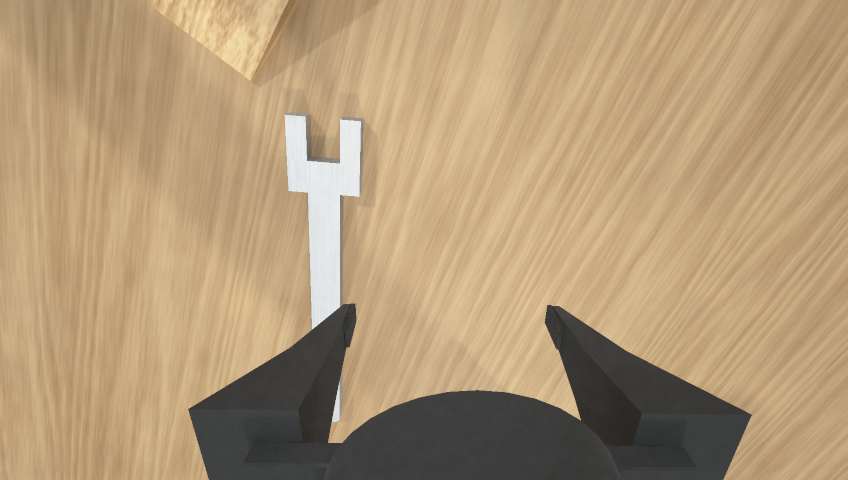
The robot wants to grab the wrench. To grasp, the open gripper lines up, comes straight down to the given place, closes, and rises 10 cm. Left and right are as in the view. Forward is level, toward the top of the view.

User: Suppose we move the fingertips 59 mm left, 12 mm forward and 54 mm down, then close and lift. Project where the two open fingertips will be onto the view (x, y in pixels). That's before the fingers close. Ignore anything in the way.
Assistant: [245, 226] and [392, 227]

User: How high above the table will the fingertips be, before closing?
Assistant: 4 mm

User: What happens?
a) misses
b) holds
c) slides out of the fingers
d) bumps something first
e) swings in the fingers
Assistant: b
